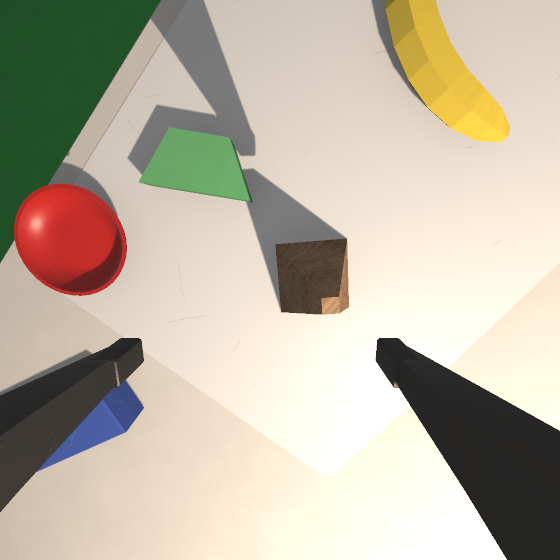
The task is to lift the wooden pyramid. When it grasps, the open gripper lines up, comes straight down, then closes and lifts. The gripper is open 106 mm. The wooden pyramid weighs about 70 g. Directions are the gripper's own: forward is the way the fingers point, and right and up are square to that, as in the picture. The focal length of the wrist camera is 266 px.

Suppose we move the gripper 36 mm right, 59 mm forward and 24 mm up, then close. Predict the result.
It's held firmly, and lifts cleanly.

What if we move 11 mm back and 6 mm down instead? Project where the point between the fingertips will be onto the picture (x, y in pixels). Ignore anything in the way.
[257, 375]

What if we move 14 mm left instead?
[229, 350]

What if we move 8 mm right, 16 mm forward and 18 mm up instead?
[276, 302]

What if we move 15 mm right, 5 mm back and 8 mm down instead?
[293, 372]
